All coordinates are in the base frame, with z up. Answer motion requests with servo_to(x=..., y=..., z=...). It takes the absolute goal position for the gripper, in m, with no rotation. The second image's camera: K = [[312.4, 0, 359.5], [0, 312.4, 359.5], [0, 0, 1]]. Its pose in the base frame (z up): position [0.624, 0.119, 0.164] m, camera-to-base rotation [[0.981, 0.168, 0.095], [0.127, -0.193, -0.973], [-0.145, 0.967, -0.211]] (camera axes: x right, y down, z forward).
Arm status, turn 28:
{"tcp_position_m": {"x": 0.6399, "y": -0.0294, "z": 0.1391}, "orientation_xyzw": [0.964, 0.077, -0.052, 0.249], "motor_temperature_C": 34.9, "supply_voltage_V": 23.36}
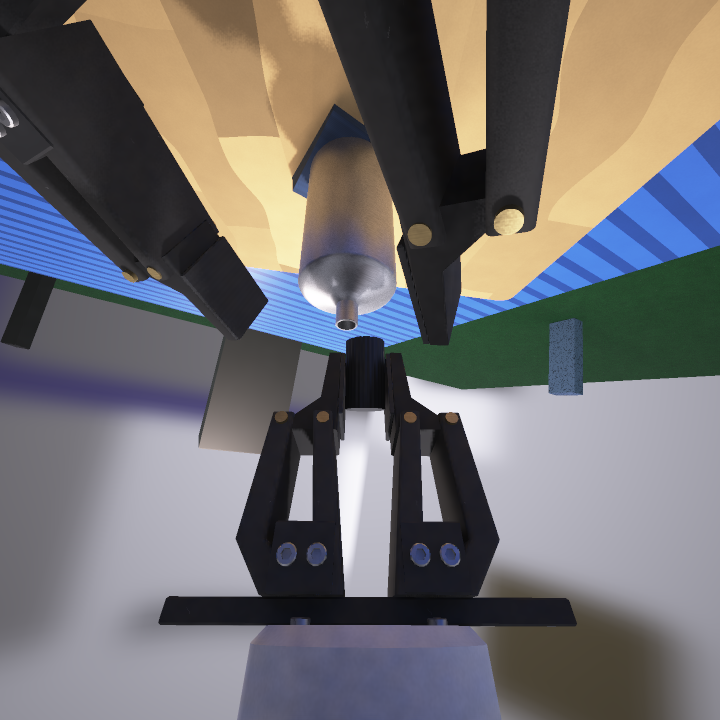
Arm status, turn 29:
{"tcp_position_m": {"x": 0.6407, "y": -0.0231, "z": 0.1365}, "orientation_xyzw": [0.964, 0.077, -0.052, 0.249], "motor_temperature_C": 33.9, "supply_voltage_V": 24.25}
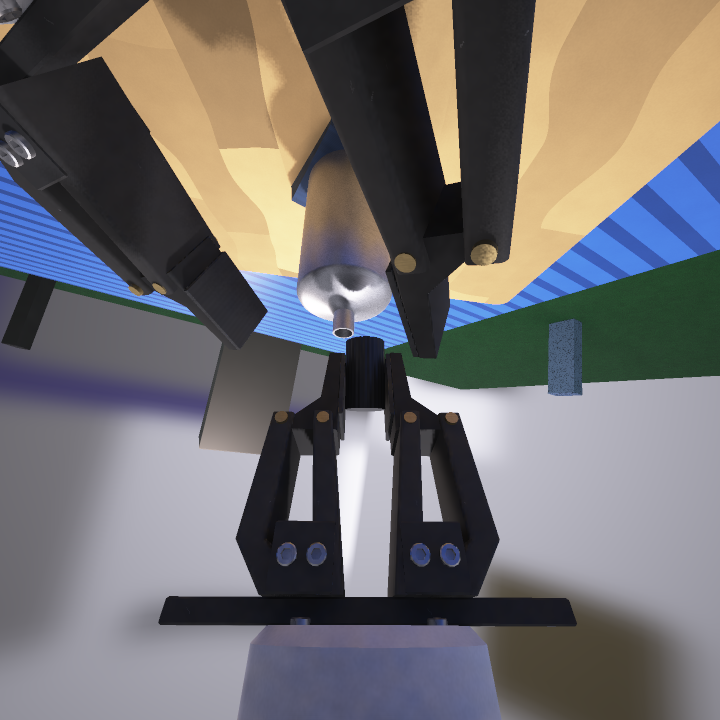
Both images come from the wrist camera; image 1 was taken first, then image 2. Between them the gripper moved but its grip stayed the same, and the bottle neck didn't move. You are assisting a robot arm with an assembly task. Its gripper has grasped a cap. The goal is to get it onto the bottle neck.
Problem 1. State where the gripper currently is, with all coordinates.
{"x": 0.6407, "y": -0.0231, "z": 0.1365}
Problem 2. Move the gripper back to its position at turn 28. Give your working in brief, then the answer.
Now at {"x": 0.6407, "y": -0.0231, "z": 0.1365}
Move by {"x": -0.0008, "y": -0.0063, "z": 0.0026}
x: 0.6407 - 0.0008 = 0.6399
y: -0.0231 - 0.0063 = -0.0294
z: 0.1365 + 0.0026 = 0.1391
=> servo_to(x=0.6399, y=-0.0294, z=0.1391)
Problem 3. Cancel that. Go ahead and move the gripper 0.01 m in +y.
servo_to(x=0.6407, y=-0.0131, z=0.1365)
